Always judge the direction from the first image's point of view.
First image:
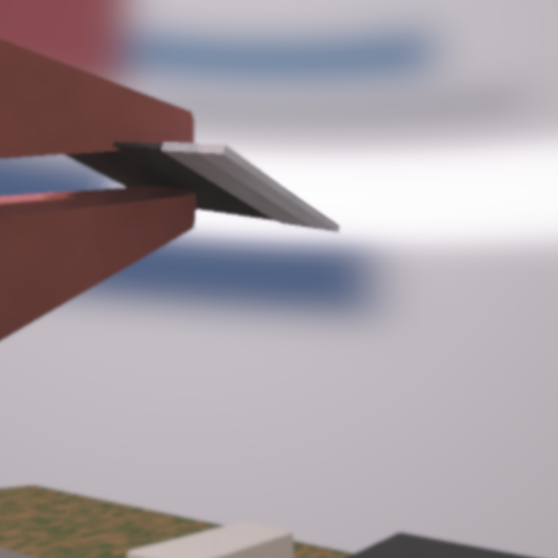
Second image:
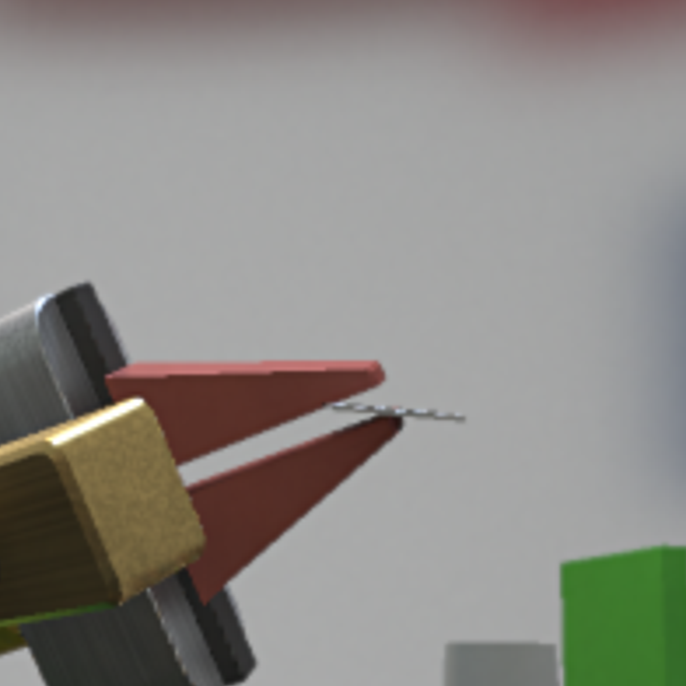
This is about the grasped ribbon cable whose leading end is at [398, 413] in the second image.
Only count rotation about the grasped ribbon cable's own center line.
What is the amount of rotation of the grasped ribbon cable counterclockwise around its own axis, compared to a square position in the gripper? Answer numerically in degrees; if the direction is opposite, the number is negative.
-29
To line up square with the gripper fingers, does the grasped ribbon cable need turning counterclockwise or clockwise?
Counterclockwise
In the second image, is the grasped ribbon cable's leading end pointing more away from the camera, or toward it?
Toward
